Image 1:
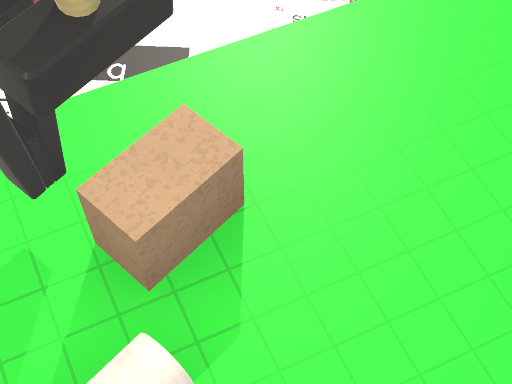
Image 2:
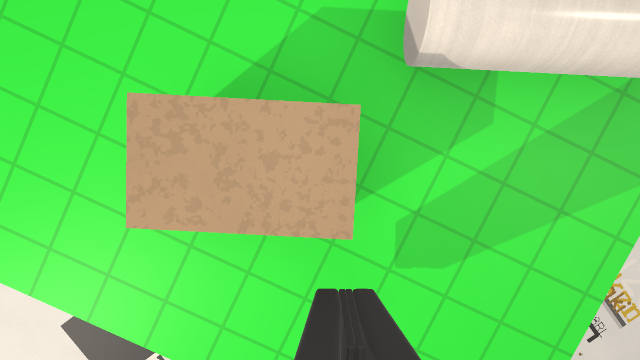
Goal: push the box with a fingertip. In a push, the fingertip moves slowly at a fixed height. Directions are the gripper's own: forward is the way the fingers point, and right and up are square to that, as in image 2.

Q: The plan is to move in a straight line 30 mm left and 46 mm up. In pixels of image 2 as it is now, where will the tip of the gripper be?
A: (267, 200)

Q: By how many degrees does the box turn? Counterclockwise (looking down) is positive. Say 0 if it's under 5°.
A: 0

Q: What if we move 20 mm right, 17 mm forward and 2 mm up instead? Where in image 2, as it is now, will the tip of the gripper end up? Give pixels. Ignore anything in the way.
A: (387, 293)

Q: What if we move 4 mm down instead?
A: (344, 326)

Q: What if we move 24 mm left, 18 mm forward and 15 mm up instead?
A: (287, 262)
